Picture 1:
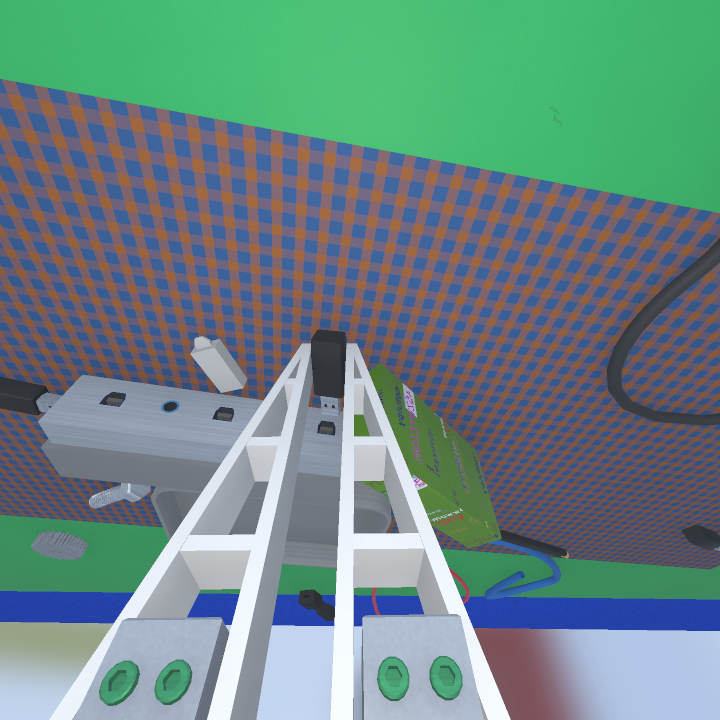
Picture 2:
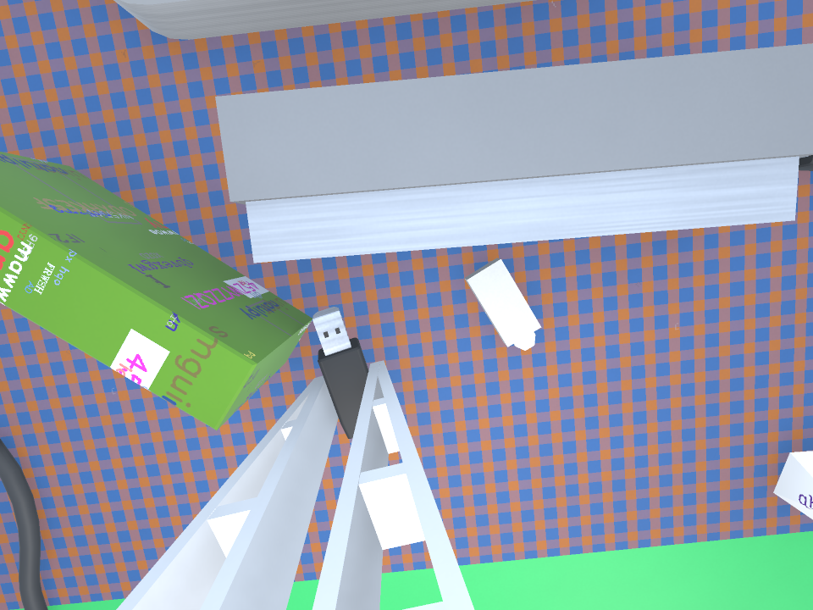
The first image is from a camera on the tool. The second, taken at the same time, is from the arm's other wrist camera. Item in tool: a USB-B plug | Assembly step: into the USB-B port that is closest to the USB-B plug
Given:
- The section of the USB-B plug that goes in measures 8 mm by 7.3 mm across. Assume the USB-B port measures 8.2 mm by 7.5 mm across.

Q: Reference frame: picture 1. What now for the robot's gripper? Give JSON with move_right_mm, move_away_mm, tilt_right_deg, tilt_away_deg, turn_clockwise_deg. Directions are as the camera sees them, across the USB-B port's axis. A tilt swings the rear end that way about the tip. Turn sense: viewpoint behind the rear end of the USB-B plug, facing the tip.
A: {"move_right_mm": -0.7, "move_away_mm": 2.3, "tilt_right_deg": 12, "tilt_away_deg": -6, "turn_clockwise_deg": -11}
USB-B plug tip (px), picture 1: (332, 410)
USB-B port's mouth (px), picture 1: (326, 427)
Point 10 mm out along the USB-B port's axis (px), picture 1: (329, 415)
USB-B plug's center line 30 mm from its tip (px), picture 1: (329, 356)
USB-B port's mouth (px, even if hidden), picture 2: (322, 255)
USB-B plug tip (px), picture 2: (325, 311)
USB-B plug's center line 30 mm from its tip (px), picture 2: (355, 399)
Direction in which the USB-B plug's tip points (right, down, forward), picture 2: [-0.27, -0.93, -0.27]
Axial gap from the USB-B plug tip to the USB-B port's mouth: 16.4 mm
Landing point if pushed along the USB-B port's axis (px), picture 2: (319, 256)
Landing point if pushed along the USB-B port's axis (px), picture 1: (327, 431)

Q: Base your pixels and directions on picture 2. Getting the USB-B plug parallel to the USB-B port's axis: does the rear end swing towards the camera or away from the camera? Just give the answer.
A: Towards

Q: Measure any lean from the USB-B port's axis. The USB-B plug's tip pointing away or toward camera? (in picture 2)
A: toward
